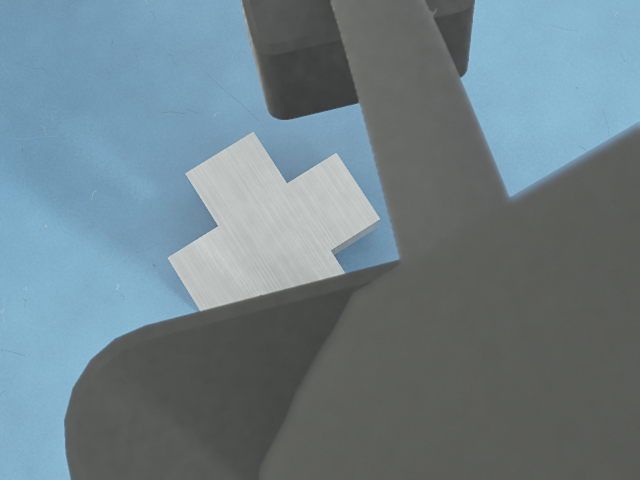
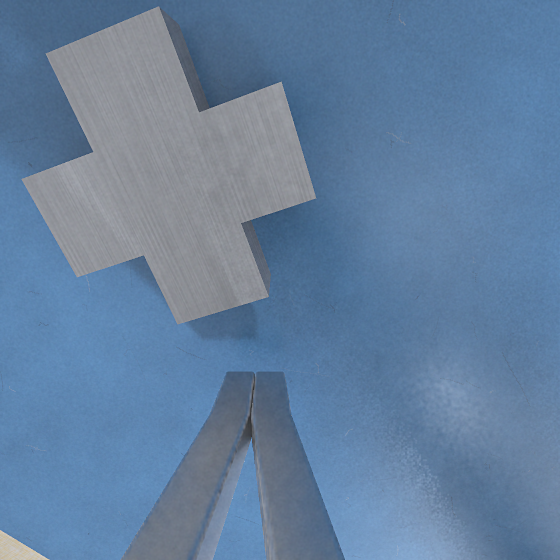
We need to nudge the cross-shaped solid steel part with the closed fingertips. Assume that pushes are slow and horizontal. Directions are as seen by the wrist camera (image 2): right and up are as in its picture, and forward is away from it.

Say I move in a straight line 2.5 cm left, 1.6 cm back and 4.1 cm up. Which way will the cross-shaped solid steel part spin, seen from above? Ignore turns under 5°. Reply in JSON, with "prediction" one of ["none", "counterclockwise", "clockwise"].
{"prediction": "clockwise"}

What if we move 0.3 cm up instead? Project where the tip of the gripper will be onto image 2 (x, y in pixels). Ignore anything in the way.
(255, 377)

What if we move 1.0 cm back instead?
(253, 393)

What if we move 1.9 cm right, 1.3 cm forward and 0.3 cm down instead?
(309, 384)

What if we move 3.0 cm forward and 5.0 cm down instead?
(260, 487)
